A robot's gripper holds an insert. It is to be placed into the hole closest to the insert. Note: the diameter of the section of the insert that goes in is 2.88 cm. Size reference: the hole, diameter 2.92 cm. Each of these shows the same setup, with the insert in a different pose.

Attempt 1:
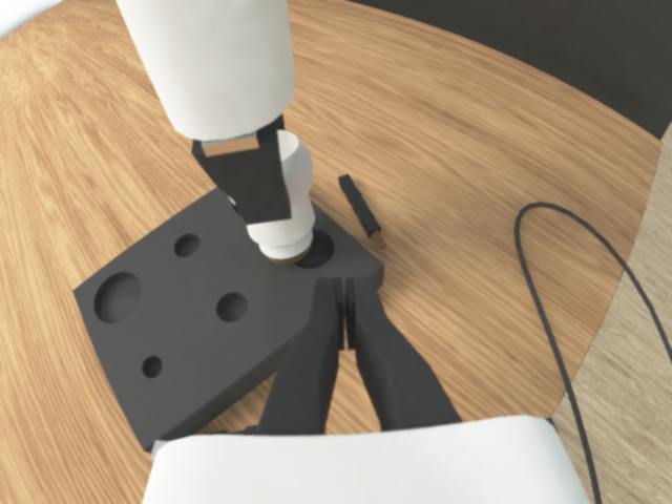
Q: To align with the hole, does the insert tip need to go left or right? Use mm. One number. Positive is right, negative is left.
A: 14.0

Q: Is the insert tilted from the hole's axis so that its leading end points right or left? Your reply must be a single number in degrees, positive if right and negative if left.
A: 0

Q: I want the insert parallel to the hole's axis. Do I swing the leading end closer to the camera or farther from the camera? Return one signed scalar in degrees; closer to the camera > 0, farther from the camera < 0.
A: -10

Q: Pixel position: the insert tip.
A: (288, 248)

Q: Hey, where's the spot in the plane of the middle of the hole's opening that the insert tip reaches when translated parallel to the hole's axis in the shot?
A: (289, 252)

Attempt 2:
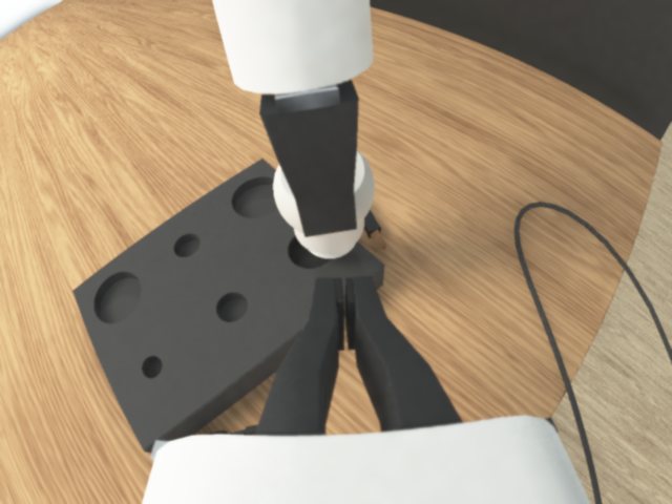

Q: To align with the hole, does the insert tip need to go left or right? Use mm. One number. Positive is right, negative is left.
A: -13.5

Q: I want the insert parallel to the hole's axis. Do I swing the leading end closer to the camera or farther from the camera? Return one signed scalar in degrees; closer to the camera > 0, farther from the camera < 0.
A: 10

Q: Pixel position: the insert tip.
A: (331, 238)

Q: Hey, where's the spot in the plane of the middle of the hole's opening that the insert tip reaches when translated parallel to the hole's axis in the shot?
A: (331, 245)

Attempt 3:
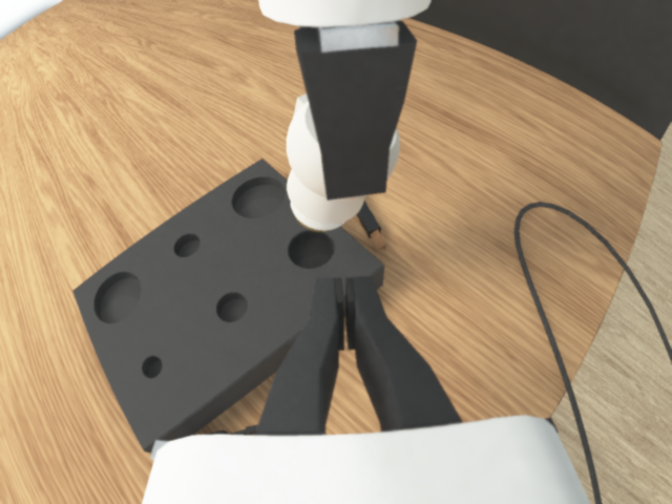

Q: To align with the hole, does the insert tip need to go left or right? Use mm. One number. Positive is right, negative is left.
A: -8.5

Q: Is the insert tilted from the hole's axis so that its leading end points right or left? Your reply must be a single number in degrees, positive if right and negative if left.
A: -14

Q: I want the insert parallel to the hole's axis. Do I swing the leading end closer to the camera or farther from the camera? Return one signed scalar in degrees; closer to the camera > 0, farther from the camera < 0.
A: 13

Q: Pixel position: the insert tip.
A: (318, 210)

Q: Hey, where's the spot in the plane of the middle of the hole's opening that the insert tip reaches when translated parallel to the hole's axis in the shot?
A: (324, 246)
